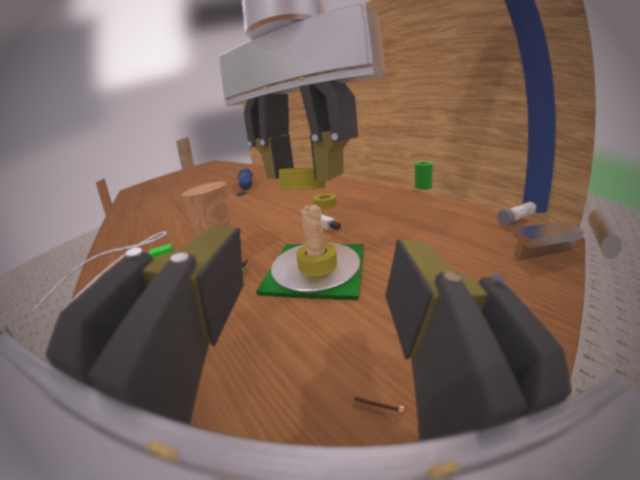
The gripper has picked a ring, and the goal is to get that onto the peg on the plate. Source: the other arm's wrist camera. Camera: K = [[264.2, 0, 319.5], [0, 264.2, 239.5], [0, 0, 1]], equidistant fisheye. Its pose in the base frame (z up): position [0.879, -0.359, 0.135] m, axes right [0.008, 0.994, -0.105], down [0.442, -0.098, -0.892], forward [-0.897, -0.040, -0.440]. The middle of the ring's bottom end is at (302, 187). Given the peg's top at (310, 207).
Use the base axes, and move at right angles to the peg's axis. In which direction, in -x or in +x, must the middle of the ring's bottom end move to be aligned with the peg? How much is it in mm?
Unclear from this view: somewhere between 14.0 mm -x and 2.0 mm -x. A closer look or another angle would help.
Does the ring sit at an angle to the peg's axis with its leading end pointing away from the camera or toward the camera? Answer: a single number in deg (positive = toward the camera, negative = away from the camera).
+8
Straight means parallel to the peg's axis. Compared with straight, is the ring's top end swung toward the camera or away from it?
The top end is swung away from the camera.
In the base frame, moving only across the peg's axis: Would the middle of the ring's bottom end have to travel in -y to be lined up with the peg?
No
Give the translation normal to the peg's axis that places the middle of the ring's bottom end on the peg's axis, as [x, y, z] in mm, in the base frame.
[-5.4, 3.7, 0.0]
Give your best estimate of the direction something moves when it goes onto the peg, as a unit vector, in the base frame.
[0.00, 0.00, -1.00]
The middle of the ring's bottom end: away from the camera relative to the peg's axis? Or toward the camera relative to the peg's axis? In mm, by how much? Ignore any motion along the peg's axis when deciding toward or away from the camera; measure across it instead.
Unclear from this view: probably between 15.0 mm toward and 3.0 mm toward. I'd look again from closer, or from another side.
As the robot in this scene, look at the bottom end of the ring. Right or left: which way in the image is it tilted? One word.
left
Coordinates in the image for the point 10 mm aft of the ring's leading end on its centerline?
(302, 174)
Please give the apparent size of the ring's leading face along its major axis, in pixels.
46 px
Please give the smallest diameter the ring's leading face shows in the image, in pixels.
5 px
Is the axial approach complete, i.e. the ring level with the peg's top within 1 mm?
No
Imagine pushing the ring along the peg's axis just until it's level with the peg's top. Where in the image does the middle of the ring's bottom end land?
(305, 210)
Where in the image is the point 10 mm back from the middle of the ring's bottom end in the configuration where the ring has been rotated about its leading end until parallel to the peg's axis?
(301, 174)
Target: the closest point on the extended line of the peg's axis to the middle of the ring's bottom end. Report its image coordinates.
(307, 184)
